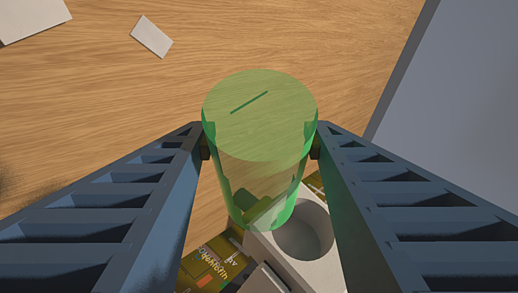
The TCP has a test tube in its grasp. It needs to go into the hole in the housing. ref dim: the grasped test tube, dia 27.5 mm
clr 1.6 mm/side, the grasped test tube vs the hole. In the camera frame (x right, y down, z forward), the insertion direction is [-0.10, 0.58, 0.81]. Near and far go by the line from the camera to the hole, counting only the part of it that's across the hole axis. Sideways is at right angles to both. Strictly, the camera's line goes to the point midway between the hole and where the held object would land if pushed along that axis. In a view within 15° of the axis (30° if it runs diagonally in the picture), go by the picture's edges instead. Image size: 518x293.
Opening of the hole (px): (303, 227)
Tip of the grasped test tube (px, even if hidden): (260, 198)
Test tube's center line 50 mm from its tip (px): (259, 124)
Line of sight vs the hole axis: 25°
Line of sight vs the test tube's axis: 21°
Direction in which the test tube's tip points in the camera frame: [0.00, 0.52, 0.85]
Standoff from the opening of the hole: 27 mm
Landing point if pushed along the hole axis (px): (254, 223)

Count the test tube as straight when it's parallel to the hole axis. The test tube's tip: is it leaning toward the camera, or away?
away
